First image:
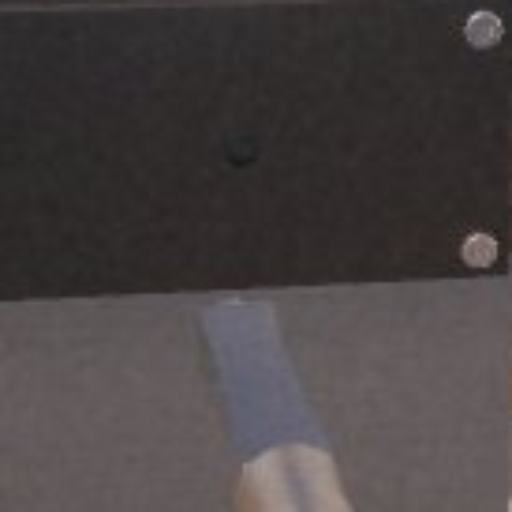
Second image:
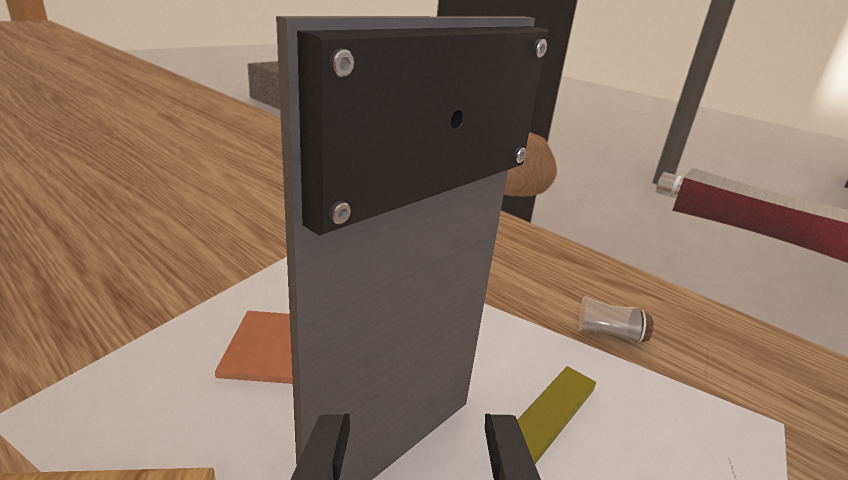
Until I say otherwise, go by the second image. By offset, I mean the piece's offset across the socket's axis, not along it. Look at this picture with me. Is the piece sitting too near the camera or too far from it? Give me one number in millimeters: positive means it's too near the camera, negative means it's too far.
+4 mm
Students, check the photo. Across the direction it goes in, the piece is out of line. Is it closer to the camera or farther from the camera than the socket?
Closer
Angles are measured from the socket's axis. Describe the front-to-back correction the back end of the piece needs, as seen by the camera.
Leaning toward the camera
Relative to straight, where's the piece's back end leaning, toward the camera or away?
It's leaning away from the camera.
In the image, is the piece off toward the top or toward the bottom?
Top
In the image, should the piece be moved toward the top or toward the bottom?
Bottom
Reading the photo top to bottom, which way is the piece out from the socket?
Toward the top
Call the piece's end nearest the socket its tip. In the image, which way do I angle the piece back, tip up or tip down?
Tip up
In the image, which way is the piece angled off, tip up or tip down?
Tip down
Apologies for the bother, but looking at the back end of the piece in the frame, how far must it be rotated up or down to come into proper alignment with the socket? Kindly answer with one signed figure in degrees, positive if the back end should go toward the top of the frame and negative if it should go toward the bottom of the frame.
-2°
